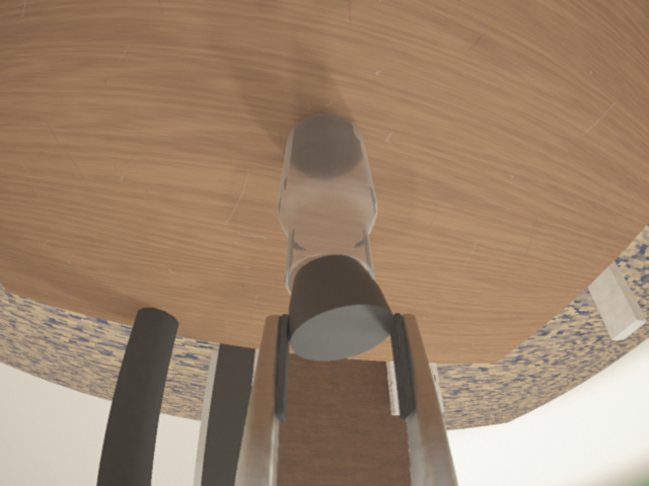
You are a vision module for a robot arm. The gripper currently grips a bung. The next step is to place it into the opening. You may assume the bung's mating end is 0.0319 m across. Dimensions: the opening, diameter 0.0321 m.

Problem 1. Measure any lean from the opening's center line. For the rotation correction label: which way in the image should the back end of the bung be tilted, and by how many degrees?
Left, 10.5°

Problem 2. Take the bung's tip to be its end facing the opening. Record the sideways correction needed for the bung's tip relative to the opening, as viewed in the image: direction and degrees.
Right, 10.5°

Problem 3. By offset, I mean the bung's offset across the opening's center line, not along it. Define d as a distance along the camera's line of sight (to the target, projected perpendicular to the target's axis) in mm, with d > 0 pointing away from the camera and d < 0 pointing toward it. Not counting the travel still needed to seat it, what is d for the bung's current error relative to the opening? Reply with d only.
-8

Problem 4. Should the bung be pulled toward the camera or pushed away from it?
pushed
